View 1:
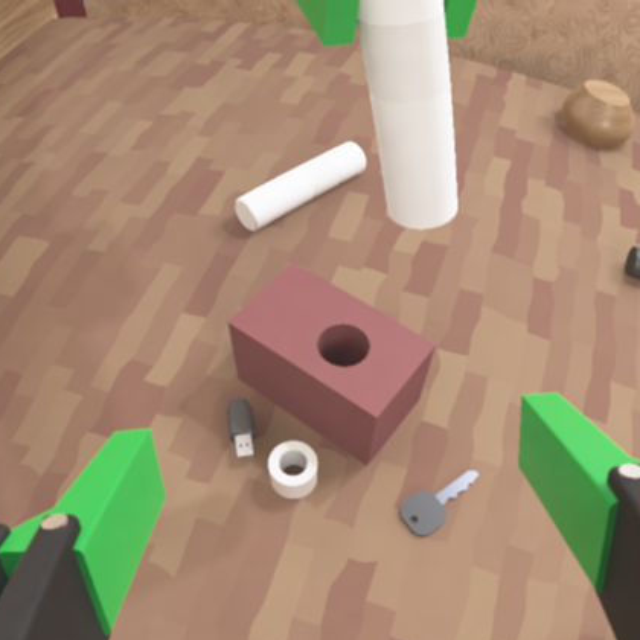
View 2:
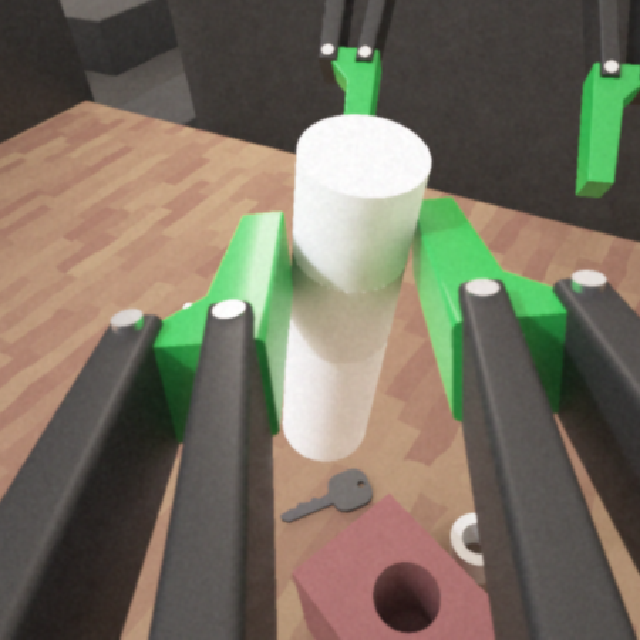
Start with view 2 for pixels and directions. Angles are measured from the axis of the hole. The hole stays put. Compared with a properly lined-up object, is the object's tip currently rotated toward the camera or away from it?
The tip is rotated 8° away from the camera.
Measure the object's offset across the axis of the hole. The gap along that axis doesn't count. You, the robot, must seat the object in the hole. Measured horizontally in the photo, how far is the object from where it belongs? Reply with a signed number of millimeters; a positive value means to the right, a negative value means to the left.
-21 mm
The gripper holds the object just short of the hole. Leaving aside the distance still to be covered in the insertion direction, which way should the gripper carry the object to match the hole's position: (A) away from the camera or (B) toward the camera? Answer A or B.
B
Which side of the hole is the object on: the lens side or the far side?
the far side
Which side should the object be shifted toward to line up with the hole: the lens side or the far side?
the lens side
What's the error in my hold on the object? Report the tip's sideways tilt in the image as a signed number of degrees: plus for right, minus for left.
-9°
